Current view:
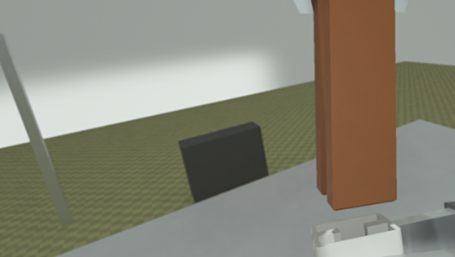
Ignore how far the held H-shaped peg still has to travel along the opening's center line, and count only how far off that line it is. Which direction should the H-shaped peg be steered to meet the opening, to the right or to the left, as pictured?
It should be steered to the left.

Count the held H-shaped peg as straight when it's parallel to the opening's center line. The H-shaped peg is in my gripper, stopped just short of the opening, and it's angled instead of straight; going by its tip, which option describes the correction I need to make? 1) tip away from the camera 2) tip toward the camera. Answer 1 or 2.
2

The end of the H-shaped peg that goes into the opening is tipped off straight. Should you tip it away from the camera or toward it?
toward

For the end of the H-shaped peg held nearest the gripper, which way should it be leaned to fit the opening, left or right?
left

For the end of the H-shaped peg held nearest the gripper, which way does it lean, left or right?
right

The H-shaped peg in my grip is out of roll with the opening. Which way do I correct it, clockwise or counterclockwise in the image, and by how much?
Clockwise, by 8°.

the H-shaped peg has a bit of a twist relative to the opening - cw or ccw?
ccw

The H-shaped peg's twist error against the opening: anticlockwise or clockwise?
The twist error is anticlockwise.
